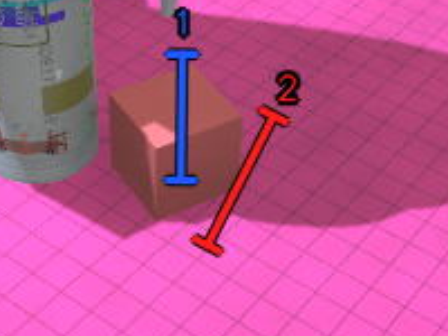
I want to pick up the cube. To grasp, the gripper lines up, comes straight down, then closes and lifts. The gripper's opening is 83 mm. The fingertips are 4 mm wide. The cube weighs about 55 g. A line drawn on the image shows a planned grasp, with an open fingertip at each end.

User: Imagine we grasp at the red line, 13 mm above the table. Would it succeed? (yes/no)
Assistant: no
